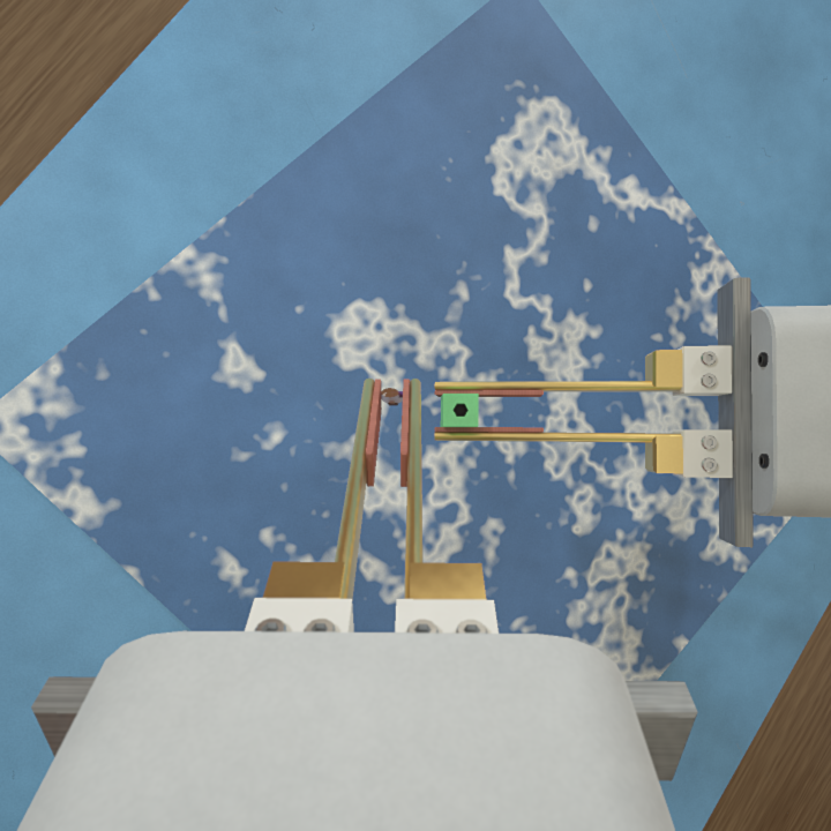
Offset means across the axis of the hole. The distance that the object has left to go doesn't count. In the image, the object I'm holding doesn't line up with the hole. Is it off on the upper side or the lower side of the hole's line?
upper

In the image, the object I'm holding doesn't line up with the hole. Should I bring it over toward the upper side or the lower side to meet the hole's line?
lower

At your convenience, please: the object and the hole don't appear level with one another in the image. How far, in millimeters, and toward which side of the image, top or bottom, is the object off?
Toward the top, 3 mm

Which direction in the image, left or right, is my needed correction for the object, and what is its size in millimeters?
Right, 24 mm

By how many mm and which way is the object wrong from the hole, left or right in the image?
24 mm left
